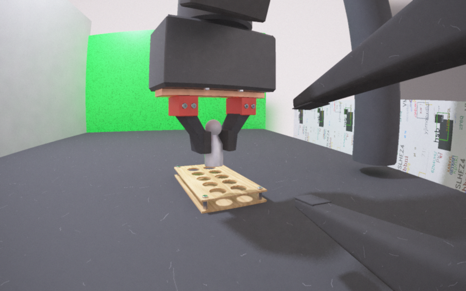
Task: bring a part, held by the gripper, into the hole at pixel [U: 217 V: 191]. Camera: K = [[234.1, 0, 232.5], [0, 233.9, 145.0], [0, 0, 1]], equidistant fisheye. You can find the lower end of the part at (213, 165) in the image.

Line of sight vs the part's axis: 83°
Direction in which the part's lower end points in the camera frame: [0.01, 1.00, 0.03]
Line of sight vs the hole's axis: 70°
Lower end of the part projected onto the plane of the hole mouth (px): (214, 194)
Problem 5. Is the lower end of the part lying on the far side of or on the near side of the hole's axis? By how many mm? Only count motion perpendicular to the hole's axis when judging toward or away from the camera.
Unclear from this view: somewhere between 10 mm to the near side and 3 mm to the far side. A closer look or another angle would help.
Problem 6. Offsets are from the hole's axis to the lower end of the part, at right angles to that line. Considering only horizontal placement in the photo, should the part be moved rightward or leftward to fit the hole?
It should be moved rightward.
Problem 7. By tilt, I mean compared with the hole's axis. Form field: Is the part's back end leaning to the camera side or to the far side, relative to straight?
The back end leans 7° to the far side.
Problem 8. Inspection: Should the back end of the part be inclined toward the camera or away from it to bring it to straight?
The back end should be inclined 7° toward the camera.
